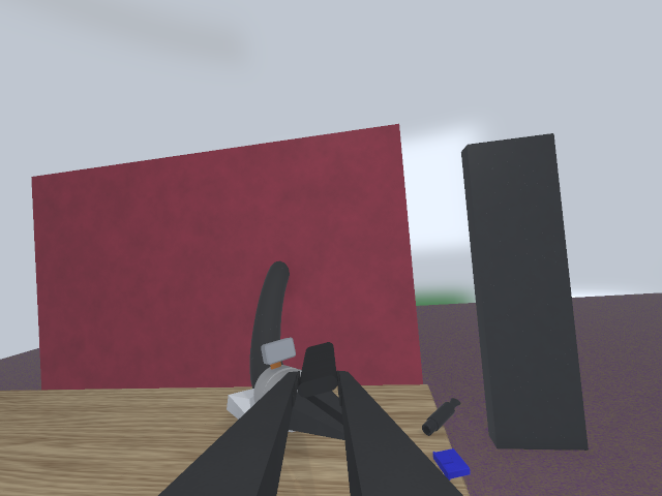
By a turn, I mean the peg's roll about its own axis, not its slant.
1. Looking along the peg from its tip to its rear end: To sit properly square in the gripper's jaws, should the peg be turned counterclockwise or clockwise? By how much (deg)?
13.8 deg counterclockwise
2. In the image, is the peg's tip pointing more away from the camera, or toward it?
Away
